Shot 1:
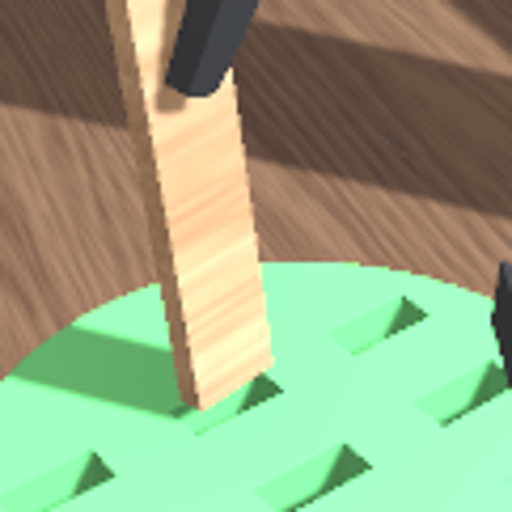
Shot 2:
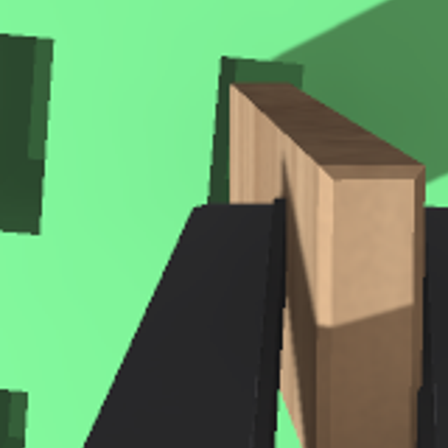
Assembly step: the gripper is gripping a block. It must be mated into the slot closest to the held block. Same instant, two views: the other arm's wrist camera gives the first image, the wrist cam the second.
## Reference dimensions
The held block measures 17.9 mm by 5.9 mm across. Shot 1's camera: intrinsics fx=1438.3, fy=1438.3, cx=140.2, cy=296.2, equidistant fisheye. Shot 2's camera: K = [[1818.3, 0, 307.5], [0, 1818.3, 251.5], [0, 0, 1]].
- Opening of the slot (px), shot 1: (227, 401)
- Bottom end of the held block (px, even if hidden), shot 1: (227, 385)
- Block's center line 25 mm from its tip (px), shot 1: (209, 275)
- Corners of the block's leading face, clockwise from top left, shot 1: (186, 402), (252, 358), (268, 368), (202, 412)
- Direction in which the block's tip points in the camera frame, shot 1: [0.16, 0.81, 0.57]
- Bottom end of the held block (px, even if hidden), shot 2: (258, 170)
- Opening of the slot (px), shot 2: (252, 159)
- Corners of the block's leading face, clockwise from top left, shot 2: (236, 89), (281, 89), (280, 251), (236, 251)
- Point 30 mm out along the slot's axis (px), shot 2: (239, 213)
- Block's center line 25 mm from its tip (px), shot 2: (279, 199)
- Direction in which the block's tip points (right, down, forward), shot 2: [-0.10, -0.15, 0.98]
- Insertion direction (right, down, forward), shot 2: [0.01, -0.21, 0.98]
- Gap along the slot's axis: 3 mm
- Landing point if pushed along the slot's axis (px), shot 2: (259, 165)
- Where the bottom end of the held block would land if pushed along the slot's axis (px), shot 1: (227, 397)

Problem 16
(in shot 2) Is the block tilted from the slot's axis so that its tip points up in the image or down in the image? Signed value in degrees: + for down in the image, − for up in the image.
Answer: 3.6

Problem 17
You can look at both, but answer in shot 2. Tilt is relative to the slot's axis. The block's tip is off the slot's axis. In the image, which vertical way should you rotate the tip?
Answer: Up

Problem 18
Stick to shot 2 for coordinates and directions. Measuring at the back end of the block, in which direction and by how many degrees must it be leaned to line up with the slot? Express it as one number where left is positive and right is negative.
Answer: +6.2°

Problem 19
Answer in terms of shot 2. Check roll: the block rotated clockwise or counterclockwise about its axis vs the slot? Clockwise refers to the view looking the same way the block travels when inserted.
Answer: Counterclockwise

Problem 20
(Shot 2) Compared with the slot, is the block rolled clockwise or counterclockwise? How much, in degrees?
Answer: 5.1° counterclockwise

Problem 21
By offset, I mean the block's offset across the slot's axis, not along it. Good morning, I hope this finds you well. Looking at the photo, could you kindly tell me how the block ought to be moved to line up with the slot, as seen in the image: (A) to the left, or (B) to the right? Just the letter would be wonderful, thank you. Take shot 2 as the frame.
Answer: A

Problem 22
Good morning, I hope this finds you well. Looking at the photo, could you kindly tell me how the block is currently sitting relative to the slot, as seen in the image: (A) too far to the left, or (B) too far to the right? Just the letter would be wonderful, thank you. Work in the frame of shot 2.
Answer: B

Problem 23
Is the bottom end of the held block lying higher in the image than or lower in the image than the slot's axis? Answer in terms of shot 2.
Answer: Lower

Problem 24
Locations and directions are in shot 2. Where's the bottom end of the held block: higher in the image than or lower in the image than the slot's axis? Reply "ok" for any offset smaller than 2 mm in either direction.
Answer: ok
